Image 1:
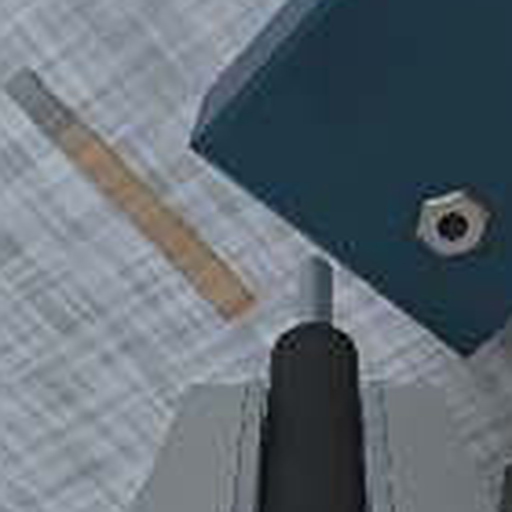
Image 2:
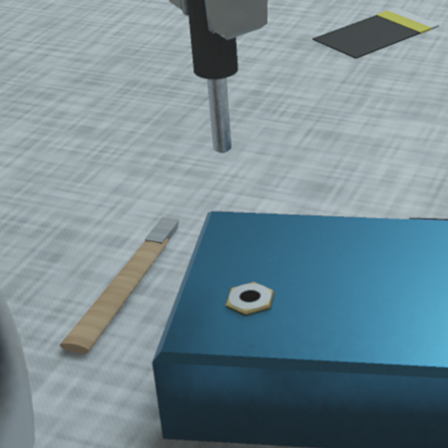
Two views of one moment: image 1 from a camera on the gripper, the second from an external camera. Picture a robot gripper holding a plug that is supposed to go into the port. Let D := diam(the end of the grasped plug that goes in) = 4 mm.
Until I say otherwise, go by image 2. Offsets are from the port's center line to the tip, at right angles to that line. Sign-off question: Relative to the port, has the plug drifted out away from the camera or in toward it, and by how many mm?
Out away from the camera, 20.2 mm
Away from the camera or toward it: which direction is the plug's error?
Away from the camera.
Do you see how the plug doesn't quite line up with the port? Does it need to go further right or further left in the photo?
It needs to go further right.
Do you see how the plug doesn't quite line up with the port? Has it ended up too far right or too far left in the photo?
It's ended up too far left.
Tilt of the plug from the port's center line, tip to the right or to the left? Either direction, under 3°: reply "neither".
neither
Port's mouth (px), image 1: (452, 226)
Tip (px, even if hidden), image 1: (315, 268)
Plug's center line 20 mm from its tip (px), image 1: (314, 371)
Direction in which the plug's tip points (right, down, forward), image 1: [-0.01, -0.43, 0.90]
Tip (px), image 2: (222, 150)
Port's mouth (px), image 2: (250, 296)
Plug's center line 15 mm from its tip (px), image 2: (217, 83)
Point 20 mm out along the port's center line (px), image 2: (243, 213)
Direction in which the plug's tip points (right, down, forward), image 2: [0.01, 0.83, 0.56]
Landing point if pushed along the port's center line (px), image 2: (230, 243)
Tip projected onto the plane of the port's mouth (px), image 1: (316, 182)
